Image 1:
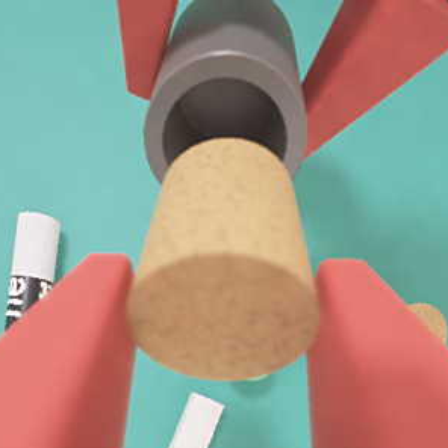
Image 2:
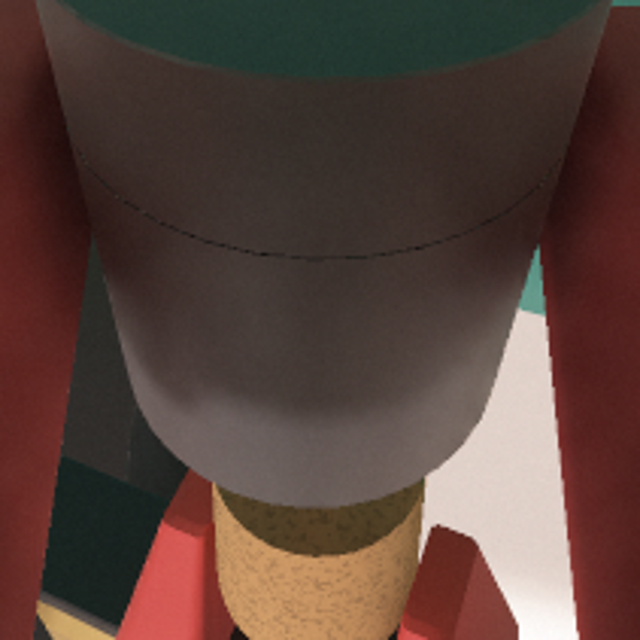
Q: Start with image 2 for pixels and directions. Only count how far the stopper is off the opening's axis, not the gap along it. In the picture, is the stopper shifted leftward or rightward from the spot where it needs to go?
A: It's shifted rightward.

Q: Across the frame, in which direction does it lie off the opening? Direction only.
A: right
